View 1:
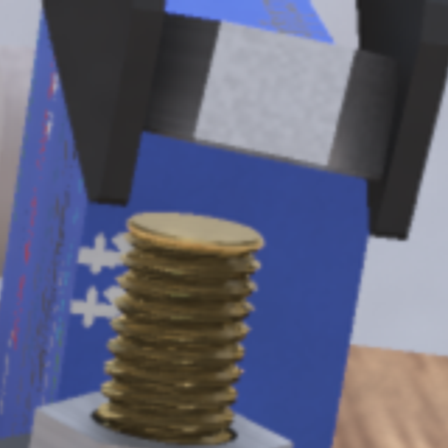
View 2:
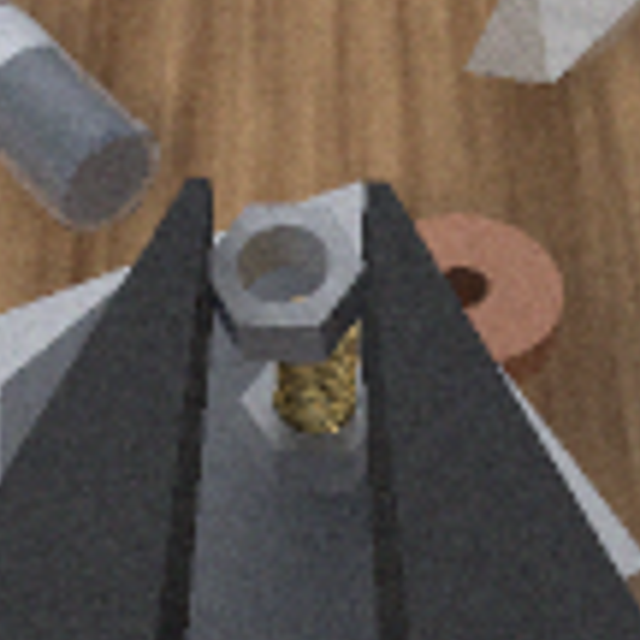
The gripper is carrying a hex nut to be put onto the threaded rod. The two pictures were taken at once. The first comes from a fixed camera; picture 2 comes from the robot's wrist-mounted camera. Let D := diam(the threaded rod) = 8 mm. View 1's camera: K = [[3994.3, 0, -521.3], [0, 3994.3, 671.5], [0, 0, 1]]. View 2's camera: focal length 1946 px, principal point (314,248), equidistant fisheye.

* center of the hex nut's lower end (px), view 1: (254,155)
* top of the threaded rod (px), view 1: (195,226)
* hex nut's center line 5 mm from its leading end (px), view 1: (275,67)
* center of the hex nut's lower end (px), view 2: (289,304)
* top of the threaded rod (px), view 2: (318,323)
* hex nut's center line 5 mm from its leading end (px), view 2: (284,274)
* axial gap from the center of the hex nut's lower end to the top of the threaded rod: 4.2 mm
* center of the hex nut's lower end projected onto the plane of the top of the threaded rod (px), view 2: (288,334)
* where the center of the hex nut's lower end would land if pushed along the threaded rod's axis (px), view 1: (242,227)
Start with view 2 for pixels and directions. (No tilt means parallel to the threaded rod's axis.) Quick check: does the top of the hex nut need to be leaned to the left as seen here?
No.
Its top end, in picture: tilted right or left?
left
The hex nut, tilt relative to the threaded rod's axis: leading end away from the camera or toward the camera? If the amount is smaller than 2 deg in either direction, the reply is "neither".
away
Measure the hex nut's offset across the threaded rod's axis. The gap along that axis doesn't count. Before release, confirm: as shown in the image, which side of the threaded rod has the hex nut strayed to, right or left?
Left
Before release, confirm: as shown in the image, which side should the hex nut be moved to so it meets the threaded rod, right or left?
Right
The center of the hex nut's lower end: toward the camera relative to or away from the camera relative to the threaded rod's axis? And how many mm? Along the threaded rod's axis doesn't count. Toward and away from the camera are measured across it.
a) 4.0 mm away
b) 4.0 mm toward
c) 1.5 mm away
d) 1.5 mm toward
d
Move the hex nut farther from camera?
Yes
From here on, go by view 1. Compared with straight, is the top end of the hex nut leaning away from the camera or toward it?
Away
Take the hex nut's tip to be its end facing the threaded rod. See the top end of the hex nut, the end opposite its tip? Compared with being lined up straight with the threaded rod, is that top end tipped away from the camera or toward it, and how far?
Away from the camera, 9 degrees.
